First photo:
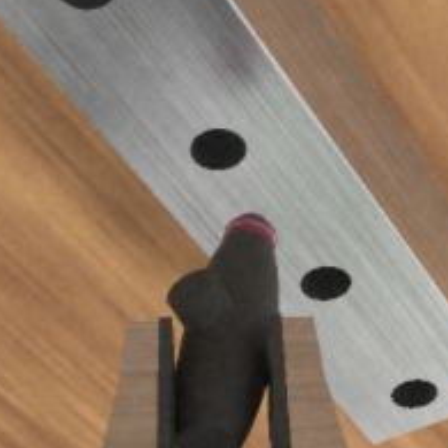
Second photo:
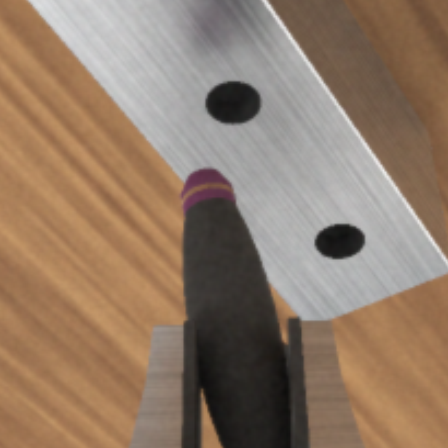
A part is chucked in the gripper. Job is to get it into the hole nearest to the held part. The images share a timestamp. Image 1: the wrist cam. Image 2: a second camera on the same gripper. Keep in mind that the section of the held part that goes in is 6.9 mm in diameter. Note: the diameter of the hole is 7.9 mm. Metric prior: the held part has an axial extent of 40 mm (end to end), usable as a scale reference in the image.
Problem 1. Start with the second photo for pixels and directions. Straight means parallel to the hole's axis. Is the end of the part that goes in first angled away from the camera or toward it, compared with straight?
toward
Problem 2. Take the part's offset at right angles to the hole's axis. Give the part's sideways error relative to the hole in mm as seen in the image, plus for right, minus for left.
-4 mm
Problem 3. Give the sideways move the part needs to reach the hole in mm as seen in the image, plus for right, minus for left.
+4 mm
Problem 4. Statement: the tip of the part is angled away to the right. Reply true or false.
false
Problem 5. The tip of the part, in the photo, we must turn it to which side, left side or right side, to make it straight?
right
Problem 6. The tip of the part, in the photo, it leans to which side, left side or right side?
left
